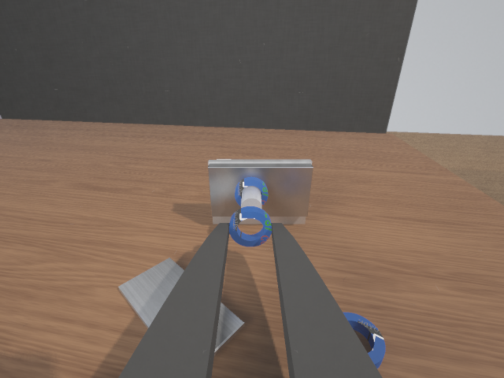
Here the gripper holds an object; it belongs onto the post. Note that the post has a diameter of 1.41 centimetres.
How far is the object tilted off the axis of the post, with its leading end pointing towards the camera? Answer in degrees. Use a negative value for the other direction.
0
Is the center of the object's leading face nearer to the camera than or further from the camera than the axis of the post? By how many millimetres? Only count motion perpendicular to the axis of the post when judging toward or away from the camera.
0 mm
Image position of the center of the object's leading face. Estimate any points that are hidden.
(250, 223)
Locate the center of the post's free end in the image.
(251, 207)
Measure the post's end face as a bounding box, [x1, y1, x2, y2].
[241, 198, 261, 216]
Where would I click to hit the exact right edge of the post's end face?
(261, 207)
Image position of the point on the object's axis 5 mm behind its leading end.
(250, 228)
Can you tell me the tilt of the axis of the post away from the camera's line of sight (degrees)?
30°
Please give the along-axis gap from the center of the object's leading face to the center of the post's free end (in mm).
19 mm
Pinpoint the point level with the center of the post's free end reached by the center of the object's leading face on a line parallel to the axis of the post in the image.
(250, 207)
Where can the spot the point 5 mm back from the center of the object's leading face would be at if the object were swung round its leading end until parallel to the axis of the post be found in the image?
(250, 228)
